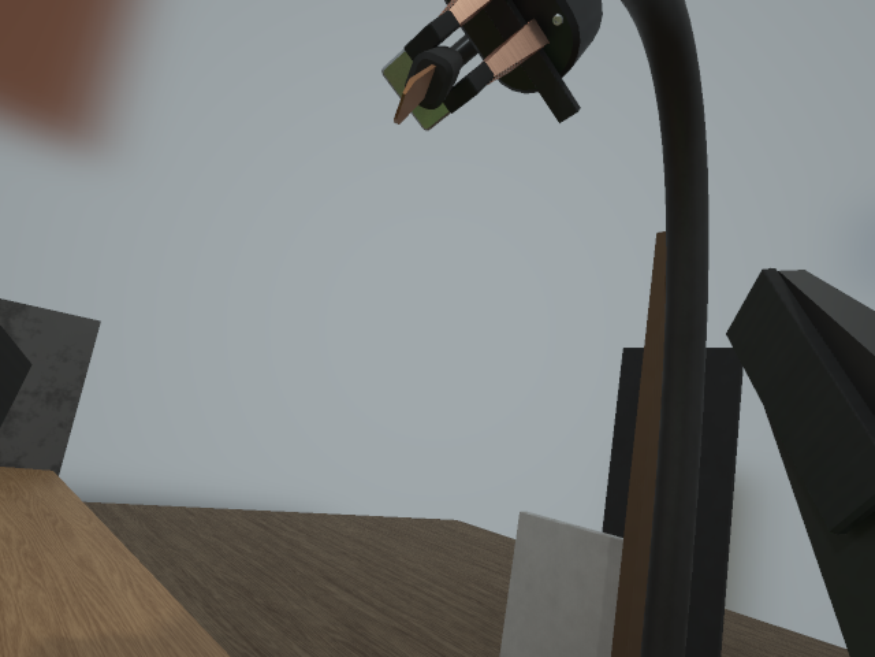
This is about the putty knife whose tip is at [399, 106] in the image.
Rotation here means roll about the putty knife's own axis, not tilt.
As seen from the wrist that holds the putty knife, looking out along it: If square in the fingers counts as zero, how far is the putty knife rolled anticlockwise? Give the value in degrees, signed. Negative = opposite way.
-30
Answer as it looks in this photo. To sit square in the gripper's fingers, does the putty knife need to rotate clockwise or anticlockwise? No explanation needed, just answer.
clockwise
